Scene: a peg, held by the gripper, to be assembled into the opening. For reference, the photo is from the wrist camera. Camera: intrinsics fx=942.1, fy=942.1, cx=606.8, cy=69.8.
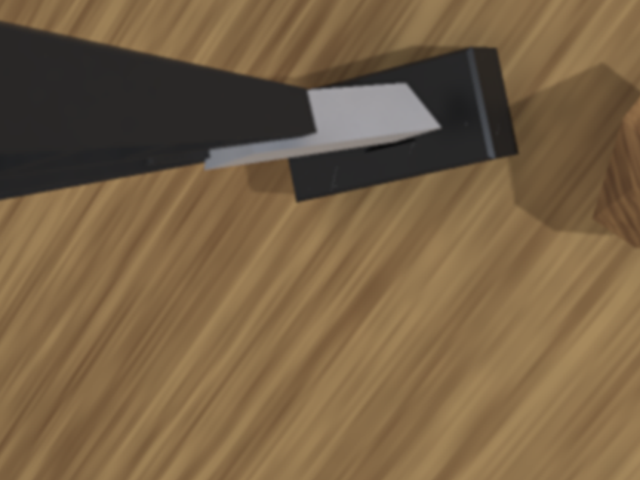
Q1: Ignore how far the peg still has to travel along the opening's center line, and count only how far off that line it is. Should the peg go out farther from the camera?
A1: Yes
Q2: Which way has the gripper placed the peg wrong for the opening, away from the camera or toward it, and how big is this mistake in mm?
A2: Toward the camera, 13 mm.
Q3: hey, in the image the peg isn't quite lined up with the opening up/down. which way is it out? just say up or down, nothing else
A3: up
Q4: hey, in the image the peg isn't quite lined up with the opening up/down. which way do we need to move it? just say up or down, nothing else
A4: down
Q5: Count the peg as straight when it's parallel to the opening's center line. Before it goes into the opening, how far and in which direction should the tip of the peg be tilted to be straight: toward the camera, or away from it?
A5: 9° away from the camera
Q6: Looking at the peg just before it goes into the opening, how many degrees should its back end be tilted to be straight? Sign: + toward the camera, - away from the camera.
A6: +9°
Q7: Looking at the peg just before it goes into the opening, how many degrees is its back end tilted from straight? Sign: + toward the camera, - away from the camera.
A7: -9°
